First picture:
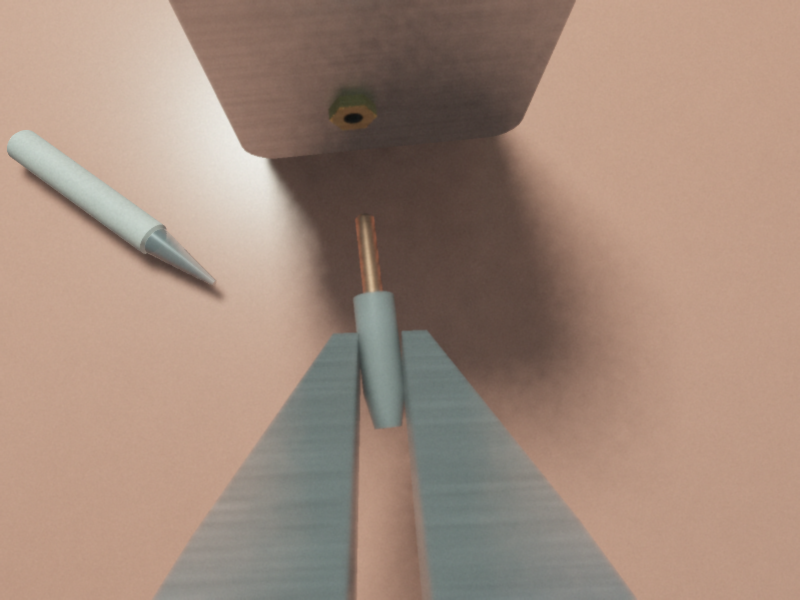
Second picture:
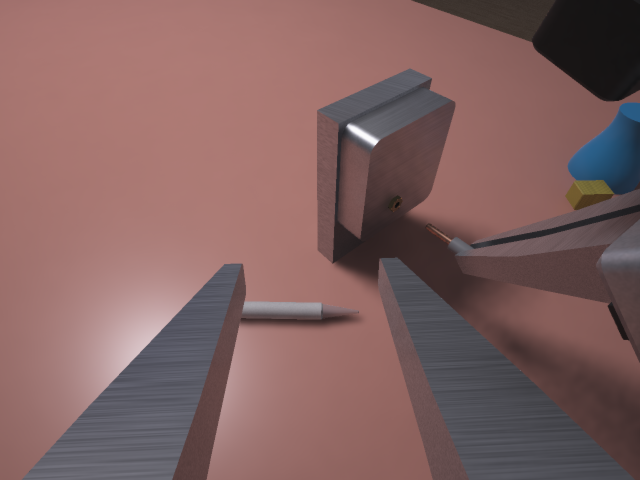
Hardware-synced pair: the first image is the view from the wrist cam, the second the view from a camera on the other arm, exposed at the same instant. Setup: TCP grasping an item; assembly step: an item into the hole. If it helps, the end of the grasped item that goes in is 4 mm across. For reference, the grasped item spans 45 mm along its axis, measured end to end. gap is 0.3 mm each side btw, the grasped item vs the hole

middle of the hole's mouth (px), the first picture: (353, 118)
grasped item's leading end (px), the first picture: (364, 216)
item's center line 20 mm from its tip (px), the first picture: (374, 306)
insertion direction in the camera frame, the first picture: [-0.12, -0.97, 0.22]
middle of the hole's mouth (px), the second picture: (397, 204)
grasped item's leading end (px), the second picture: (427, 225)
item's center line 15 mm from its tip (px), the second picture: (447, 239)
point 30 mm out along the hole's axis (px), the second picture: (435, 231)
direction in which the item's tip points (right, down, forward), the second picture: [-0.65, -0.57, 0.50]
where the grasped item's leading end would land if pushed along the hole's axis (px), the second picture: (397, 204)
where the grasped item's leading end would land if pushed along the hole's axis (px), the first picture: (353, 117)
